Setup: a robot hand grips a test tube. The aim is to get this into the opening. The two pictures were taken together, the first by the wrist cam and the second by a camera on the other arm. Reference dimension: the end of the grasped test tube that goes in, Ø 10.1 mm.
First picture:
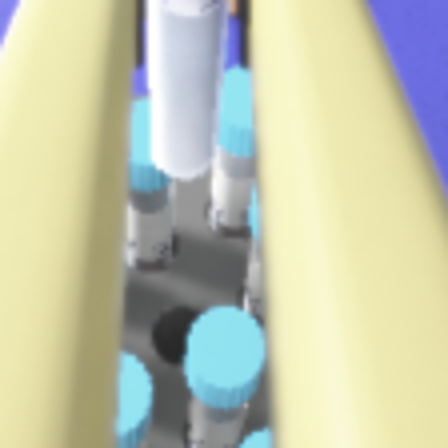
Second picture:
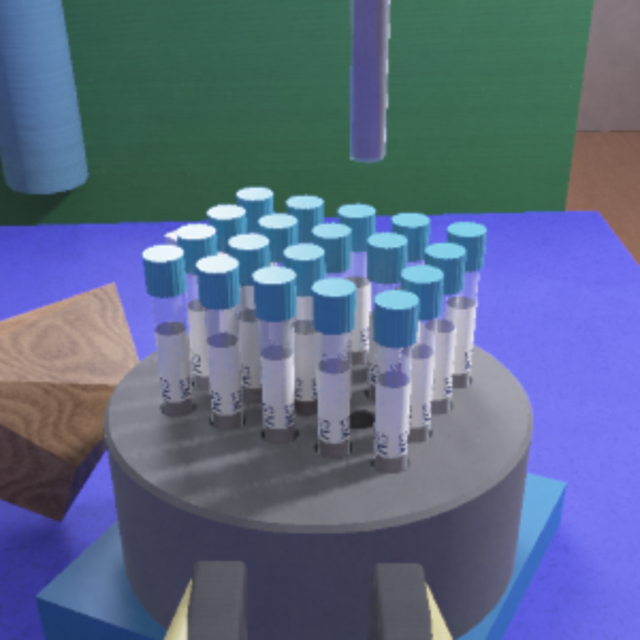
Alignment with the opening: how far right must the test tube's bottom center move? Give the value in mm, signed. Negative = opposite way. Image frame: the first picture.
0.5
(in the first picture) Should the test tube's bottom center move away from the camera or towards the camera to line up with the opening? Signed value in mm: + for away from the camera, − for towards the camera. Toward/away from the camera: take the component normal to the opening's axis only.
-0.8
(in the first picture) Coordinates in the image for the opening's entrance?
[180, 335]
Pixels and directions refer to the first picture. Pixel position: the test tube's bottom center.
[184, 149]
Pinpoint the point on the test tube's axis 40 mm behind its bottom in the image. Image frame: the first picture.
[189, 15]
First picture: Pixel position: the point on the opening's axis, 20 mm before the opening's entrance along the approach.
[181, 301]
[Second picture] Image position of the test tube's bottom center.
[367, 157]
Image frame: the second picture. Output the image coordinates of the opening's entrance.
[359, 419]
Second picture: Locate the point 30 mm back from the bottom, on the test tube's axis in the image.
[369, 43]
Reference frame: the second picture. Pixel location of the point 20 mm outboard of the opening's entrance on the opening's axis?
[360, 365]
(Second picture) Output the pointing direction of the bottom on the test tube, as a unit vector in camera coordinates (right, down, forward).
[0.01, 0.81, 0.59]
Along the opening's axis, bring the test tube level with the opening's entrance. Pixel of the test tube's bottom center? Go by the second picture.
[361, 419]
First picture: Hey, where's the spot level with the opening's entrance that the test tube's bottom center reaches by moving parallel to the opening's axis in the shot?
[178, 330]
